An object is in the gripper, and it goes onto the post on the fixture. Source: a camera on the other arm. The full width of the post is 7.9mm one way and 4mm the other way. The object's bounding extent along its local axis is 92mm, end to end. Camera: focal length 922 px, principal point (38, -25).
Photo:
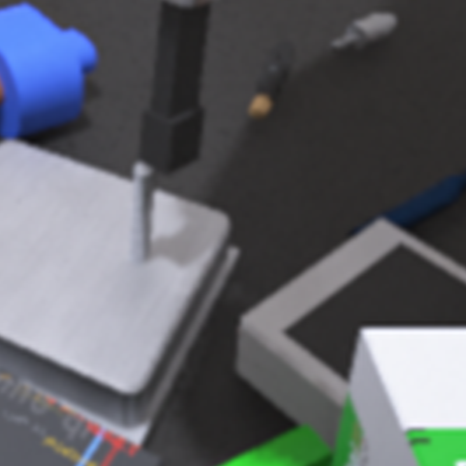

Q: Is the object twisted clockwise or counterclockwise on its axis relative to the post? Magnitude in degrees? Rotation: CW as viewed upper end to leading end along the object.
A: 17 deg clockwise

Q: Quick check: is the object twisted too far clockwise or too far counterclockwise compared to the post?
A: clockwise

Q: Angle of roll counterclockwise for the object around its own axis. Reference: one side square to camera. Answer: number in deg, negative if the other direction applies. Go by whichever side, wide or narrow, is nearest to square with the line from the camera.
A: -36

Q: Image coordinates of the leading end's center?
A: (168, 160)

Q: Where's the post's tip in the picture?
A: (146, 165)

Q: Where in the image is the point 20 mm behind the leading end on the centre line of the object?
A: (177, 85)

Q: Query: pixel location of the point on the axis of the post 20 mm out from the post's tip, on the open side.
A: (151, 96)

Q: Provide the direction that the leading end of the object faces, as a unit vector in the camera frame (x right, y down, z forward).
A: [-0.05, 0.94, 0.32]

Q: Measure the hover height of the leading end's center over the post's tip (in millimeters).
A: 2

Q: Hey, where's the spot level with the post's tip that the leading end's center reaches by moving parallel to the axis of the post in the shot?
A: (168, 167)
